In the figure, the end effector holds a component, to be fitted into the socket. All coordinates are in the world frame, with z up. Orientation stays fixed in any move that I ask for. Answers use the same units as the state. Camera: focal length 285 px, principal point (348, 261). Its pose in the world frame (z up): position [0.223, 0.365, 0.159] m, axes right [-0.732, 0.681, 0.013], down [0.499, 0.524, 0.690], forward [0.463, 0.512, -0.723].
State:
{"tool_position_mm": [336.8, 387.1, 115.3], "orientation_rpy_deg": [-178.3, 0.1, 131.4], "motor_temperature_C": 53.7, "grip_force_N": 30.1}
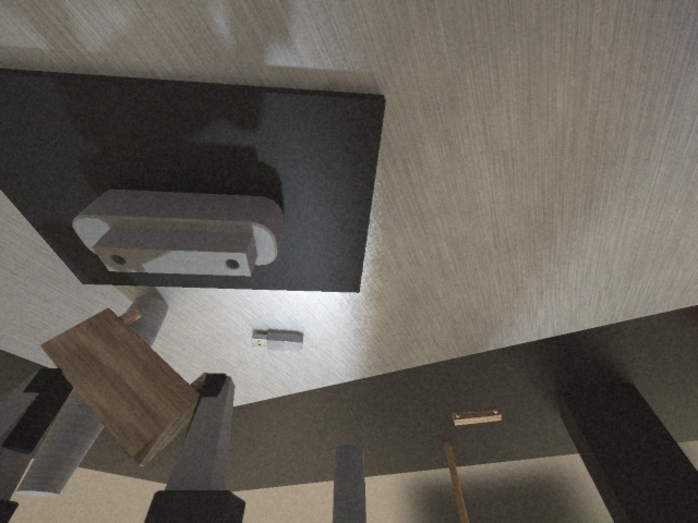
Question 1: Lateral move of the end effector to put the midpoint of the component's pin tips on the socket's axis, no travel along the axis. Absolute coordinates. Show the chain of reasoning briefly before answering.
Now at [336.8, 387.1, 115.3]
Move by [-9.2, -13.6, 0.0]
x: 336.8 - 9.2 = 327.6
y: 387.1 - 13.6 = 373.5
z: 115.3 + 0.0 = 115.3
=> [327.6, 373.5, 115.3]
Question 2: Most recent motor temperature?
53.7 C
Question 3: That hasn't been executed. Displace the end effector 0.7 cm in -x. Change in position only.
[-7.0, 0.0, 0.0]
